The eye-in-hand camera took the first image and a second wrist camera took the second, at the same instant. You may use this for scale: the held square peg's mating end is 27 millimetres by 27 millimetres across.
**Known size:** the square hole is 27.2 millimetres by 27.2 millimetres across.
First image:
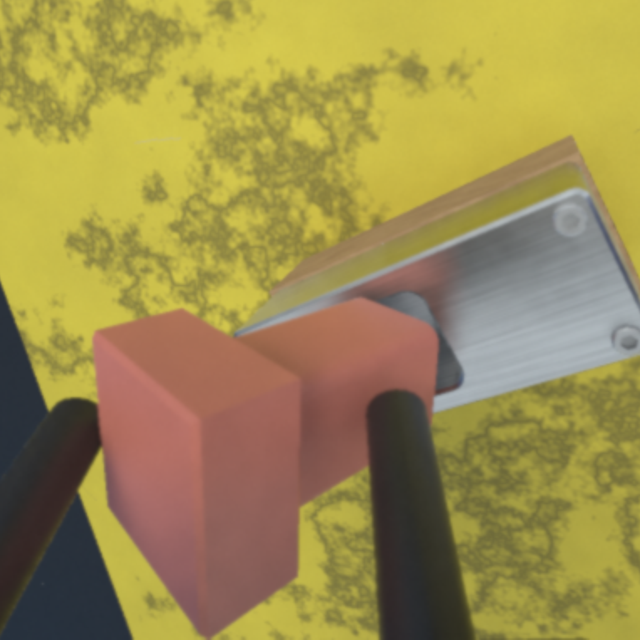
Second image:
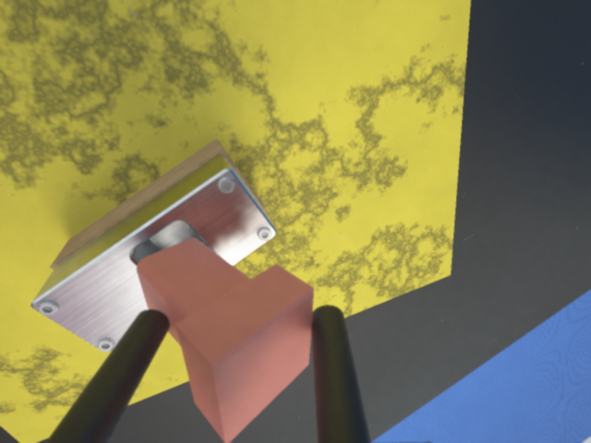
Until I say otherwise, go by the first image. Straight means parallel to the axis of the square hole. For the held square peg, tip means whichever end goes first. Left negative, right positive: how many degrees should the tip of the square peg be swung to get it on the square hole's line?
-28°
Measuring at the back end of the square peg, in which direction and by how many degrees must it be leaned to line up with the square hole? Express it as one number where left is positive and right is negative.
-28°
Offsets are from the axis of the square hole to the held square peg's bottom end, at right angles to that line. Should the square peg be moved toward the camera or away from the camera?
away from the camera
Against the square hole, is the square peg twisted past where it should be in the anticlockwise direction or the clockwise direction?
clockwise
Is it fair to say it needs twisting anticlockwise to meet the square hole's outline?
Yes
